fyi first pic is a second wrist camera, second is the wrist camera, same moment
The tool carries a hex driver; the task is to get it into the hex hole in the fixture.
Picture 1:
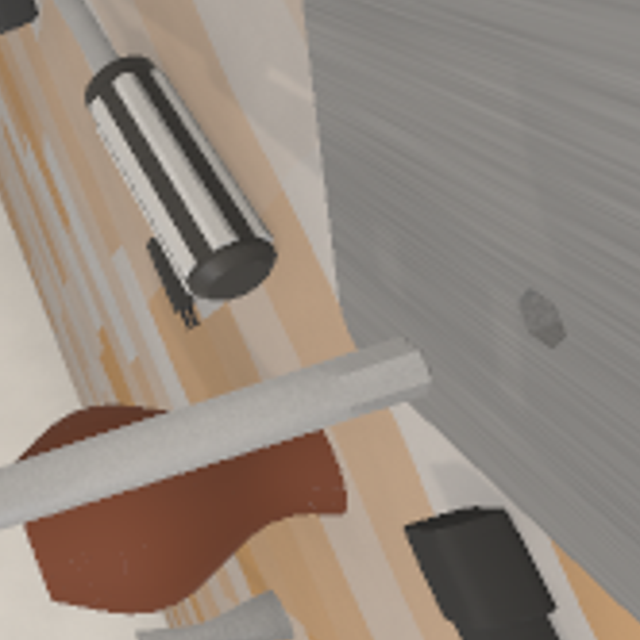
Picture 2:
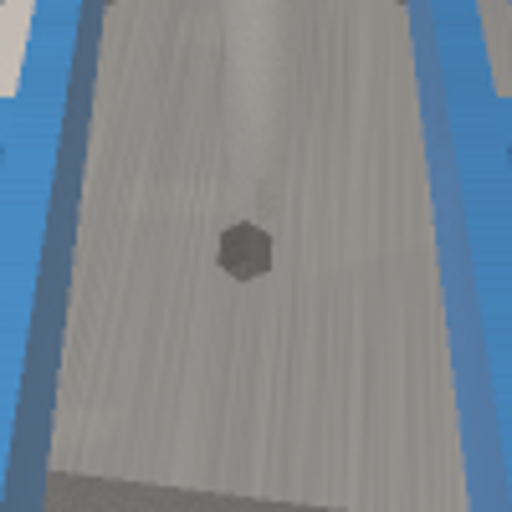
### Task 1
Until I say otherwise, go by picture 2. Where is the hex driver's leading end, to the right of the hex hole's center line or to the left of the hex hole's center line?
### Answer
Right
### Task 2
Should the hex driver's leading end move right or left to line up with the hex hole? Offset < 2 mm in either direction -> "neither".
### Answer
neither
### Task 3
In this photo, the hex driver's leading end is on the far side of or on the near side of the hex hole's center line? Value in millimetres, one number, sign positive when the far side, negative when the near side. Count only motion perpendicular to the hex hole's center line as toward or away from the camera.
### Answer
-3.1
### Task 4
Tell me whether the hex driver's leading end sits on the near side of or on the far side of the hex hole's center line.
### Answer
Near side
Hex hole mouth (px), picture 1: [541, 318]
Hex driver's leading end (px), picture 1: [416, 364]
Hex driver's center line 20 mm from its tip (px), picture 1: [253, 417]
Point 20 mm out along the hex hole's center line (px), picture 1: [375, 372]
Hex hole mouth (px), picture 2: [245, 250]
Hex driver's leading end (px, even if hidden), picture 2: [256, 197]
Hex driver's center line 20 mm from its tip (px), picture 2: [256, 95]
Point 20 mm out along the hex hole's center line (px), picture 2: [245, 157]
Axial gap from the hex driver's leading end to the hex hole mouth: 16.6 mm
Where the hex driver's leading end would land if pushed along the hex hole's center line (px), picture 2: [256, 274]
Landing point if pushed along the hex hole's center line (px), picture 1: [559, 318]
